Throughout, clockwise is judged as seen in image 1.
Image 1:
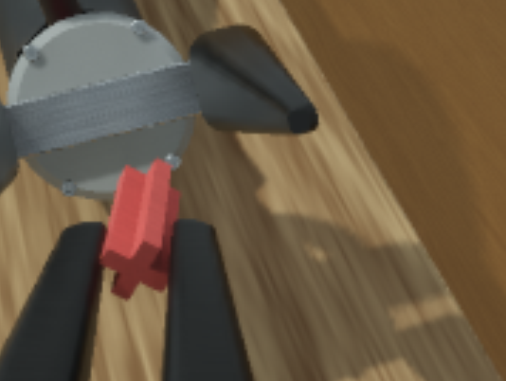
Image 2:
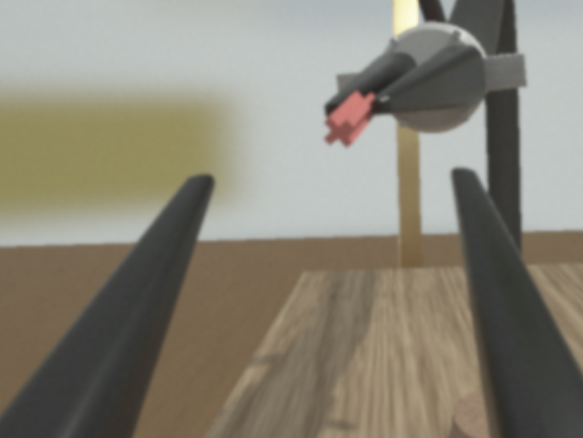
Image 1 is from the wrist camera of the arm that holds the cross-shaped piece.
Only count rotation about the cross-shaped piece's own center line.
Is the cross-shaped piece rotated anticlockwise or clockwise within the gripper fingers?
Clockwise
